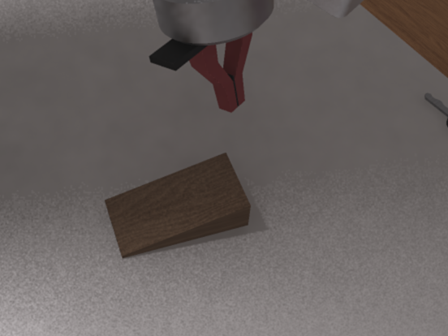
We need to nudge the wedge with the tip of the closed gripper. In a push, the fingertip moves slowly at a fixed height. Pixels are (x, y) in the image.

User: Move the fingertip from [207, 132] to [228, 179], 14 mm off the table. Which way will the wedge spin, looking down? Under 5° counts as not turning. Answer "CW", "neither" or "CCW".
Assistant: CW
